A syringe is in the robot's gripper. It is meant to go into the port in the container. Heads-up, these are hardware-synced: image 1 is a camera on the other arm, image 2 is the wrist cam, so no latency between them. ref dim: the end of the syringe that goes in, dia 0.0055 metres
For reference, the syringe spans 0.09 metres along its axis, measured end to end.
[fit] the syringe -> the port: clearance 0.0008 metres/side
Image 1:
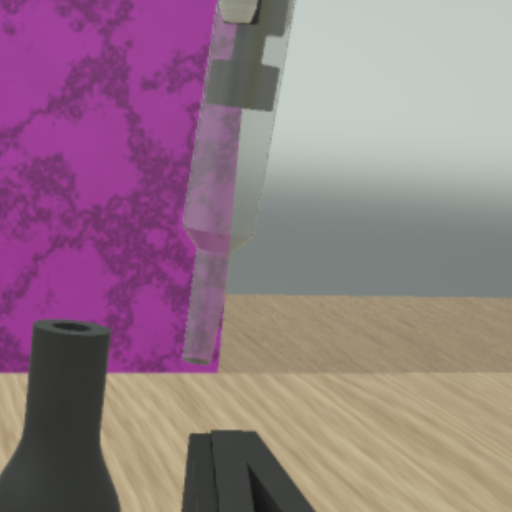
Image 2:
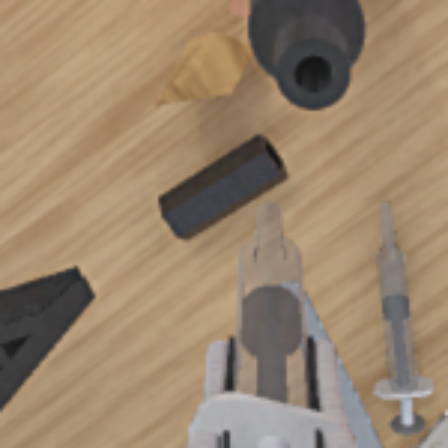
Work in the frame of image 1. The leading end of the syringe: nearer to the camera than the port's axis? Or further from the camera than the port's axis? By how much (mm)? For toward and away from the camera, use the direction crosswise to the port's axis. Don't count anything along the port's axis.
nearer, 18.6 mm
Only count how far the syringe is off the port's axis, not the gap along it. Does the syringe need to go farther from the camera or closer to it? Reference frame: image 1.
Farther from the camera, by 18.6 mm.
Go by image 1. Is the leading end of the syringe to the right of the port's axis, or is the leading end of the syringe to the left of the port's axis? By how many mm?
right, 21.1 mm
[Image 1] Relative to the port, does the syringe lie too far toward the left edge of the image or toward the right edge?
It lies too far toward the right edge.
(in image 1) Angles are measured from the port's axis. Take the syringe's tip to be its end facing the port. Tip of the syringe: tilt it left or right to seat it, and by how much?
Right by 2°
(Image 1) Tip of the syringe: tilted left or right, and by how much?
Left by 2°
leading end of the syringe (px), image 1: [196, 361]
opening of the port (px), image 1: [72, 326]
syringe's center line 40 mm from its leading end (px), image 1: [240, 97]
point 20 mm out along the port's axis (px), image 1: [83, 211]
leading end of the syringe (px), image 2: [269, 212]
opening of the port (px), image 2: [313, 74]
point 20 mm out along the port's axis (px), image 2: [318, 106]
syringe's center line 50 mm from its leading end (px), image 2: [271, 350]
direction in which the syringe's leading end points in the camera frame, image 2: [-0.02, -0.28, 0.96]
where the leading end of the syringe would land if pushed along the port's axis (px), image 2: [269, 212]
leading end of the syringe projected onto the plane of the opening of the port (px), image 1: [196, 362]
